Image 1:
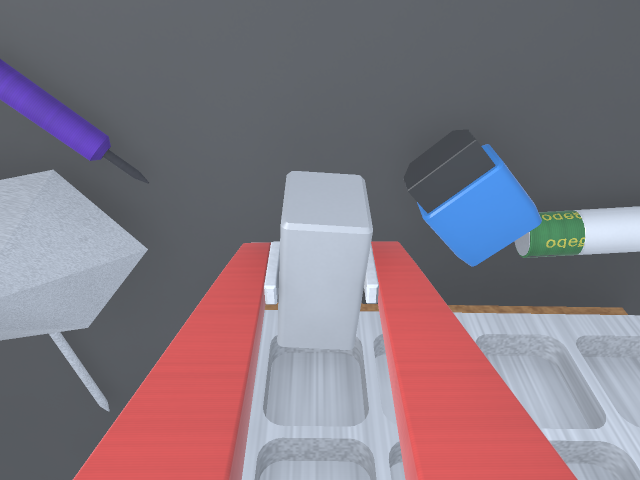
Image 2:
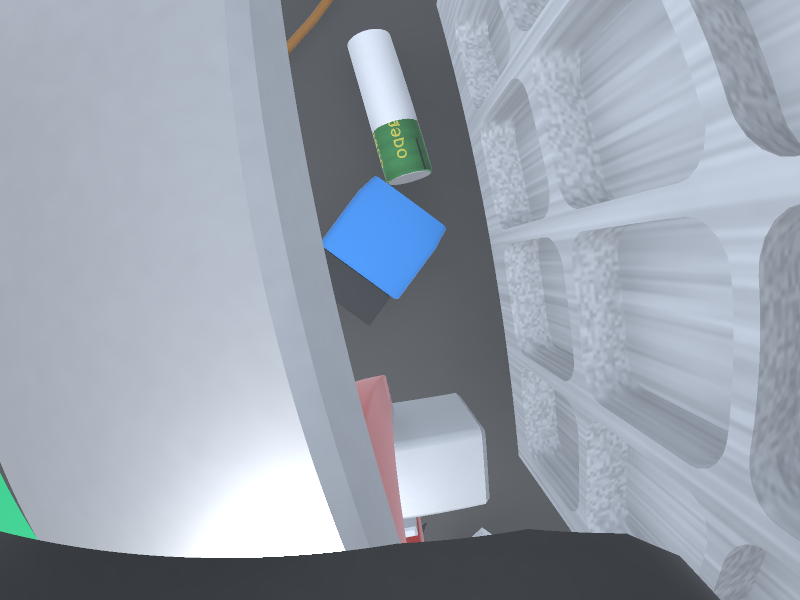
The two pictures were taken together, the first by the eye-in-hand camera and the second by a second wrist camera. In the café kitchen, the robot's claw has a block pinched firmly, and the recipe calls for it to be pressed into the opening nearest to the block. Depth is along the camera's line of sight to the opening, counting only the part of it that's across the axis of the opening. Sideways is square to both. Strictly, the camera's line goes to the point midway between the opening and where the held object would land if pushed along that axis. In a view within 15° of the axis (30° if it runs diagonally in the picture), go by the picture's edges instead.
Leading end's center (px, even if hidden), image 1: [315, 315]
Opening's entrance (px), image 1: [316, 373]
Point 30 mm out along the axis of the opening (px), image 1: [318, 280]
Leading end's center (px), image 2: [473, 444]
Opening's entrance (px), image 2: [547, 435]
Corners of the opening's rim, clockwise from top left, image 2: [518, 362], [576, 405], [578, 521], [527, 454]
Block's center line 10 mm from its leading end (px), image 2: [428, 452]
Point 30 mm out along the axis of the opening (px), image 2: [408, 467]
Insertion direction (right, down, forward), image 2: [0.98, -0.18, 0.03]
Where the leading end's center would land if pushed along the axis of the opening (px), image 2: [539, 427]
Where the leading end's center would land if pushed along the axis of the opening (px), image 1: [314, 358]

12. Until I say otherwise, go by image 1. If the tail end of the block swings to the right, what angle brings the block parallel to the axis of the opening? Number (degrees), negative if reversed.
-3

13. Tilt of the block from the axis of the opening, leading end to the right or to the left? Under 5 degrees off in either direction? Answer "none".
none

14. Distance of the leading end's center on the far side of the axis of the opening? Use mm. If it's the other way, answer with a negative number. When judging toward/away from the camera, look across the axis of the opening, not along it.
+5

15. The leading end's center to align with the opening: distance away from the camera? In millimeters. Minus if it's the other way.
-5

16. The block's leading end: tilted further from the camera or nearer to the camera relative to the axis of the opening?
Further
